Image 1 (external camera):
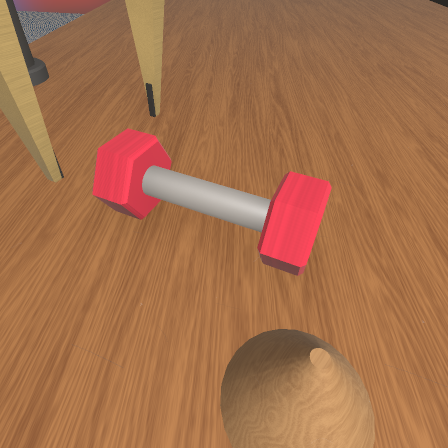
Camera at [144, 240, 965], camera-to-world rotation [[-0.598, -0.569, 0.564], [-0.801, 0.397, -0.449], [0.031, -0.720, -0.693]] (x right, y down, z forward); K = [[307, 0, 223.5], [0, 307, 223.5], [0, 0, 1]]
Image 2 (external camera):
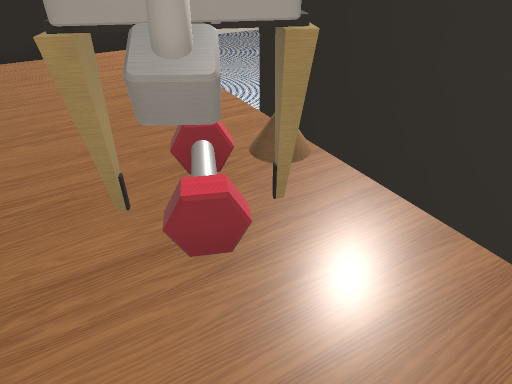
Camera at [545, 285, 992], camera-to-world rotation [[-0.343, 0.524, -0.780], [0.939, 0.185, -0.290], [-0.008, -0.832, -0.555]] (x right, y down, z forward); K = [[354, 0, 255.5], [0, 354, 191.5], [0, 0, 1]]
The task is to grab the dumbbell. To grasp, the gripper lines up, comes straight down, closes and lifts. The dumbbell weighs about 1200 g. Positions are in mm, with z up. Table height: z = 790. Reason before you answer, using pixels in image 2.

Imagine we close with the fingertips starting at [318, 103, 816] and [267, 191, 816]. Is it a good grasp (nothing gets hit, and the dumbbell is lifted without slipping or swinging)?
Open fingertips: [156, 185] and [265, 174]
Their height above the table: 26 mm
Way in: clear.
The fingers overlap it by 16 mm from their tips.
Width at the pads: 23 mm
Once gripped, the pads press on it head-on.
Weight: about 1200 g
Center of mass: [204, 174], 6 mm horizontally from the middle of where it's gripped
The pads can hold that.
Answer: Yes.
